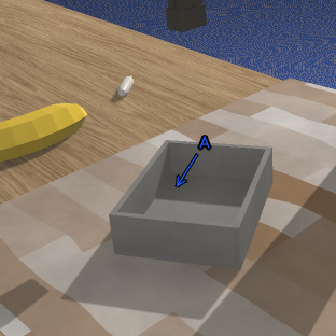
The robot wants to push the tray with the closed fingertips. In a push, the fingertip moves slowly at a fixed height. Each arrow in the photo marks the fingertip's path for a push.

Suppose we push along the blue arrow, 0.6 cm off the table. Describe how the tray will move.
It slides, and turns counterclockwise by about 15° (seen from above).
